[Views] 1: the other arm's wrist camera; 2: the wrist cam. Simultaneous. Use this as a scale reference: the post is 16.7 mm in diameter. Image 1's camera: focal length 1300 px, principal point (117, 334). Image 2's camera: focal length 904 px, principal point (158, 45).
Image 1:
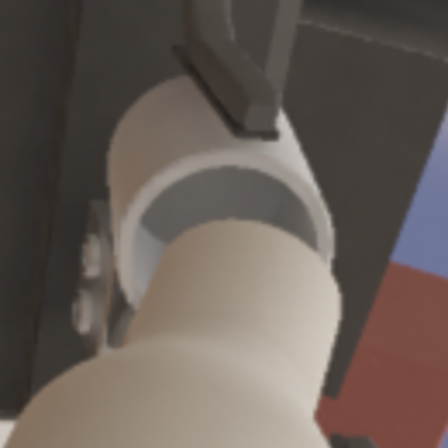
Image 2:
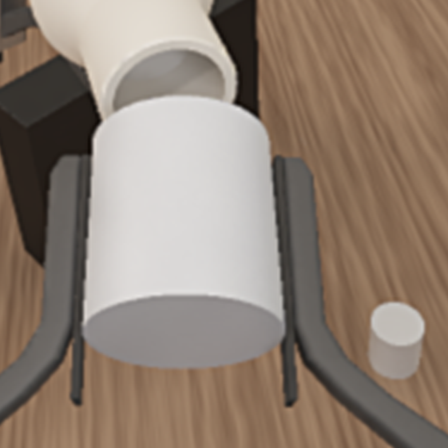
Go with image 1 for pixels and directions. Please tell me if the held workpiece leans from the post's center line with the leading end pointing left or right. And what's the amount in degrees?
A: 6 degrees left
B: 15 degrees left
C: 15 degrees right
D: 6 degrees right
C

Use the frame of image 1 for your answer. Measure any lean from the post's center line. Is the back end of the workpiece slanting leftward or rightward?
It slants leftward.

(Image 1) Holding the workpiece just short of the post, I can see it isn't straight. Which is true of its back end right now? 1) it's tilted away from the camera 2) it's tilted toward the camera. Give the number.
1

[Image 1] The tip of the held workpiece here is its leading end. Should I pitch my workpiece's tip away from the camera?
Yes.

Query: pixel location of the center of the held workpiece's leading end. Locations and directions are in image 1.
(224, 253)

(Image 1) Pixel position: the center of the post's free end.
(246, 295)

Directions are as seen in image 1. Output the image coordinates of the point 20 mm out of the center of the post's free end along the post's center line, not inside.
(290, 175)

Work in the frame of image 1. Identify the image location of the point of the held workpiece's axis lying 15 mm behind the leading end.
(208, 191)

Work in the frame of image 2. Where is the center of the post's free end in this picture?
(169, 97)

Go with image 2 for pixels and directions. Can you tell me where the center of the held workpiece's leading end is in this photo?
(180, 144)

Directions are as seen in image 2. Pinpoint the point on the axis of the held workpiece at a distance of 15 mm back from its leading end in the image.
(182, 265)

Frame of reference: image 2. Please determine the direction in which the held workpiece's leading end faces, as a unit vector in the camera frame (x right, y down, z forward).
[0.00, -0.78, 0.62]

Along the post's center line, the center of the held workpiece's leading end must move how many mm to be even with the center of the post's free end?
5.0 mm

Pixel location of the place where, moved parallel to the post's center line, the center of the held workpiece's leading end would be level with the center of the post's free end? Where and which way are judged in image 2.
(170, 118)

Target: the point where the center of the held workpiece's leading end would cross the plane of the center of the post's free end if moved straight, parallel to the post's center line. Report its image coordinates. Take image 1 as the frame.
(211, 286)
